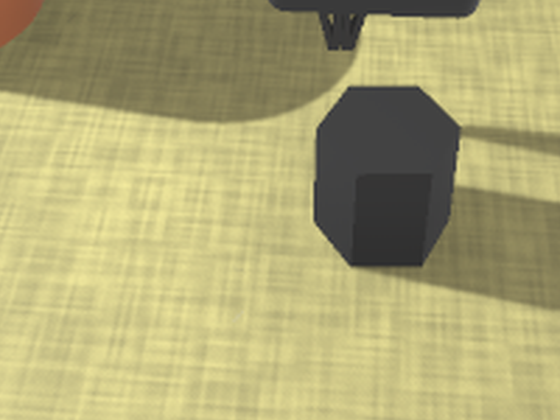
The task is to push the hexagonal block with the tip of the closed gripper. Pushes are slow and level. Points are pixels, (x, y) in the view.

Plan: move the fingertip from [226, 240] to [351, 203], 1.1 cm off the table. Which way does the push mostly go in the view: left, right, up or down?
right

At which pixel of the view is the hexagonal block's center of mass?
[384, 175]

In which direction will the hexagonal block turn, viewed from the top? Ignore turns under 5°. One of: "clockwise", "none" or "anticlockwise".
none
